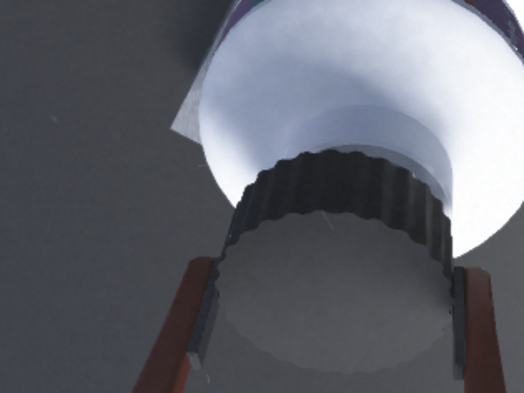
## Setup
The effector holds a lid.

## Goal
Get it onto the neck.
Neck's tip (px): [363, 216]
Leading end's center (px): [343, 240]
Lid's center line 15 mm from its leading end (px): [336, 289]
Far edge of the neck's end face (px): [354, 276]
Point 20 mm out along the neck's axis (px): [355, 279]
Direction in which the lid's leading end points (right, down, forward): [0.04, -0.74, 0.68]
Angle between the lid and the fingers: 0°
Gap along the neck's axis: 9 mm
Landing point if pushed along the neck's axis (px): [347, 212]
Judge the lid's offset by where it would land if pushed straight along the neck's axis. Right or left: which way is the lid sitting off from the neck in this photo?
left
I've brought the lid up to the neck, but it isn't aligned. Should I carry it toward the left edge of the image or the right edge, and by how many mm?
The right edge, 4 mm
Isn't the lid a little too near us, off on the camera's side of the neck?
Yes
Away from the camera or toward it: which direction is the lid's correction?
Away from the camera.
